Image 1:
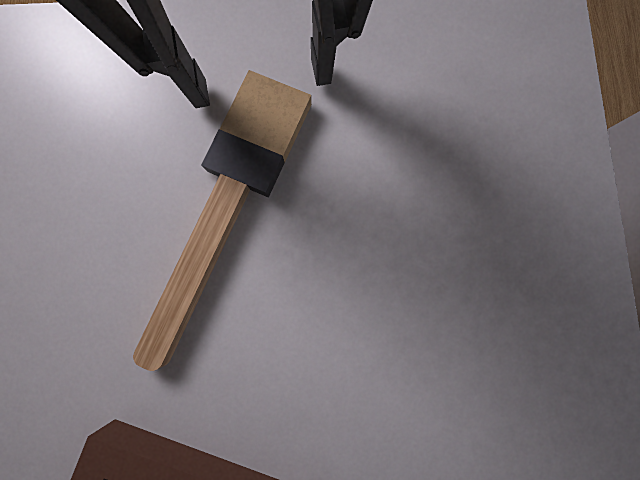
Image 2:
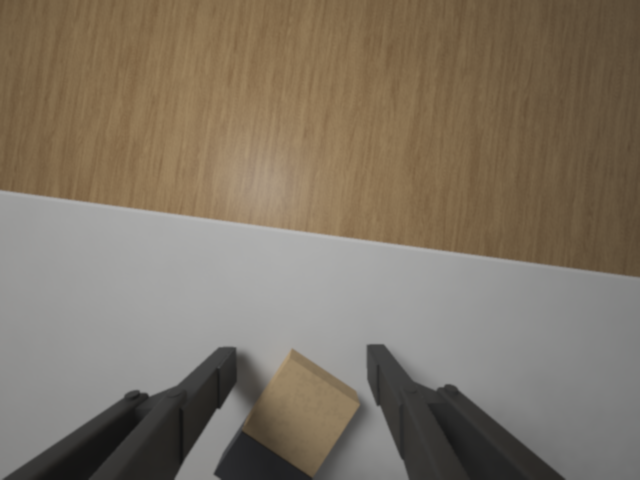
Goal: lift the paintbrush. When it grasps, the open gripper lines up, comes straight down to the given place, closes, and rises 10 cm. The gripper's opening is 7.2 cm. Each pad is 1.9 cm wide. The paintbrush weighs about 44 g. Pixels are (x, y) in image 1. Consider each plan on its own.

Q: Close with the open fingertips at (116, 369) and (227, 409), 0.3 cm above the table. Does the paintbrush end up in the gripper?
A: No.

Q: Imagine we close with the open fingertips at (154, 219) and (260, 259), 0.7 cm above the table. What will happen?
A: It's held firmly, and lifts cleanly.

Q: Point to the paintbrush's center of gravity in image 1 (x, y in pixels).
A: (231, 190)

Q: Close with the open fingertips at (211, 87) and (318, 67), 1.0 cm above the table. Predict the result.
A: A finger catches its edge, and pushes it aside.

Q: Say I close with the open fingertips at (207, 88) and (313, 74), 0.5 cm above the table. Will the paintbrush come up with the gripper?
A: No.

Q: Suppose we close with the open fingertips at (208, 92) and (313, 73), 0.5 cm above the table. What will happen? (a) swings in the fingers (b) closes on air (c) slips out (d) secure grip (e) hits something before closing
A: c
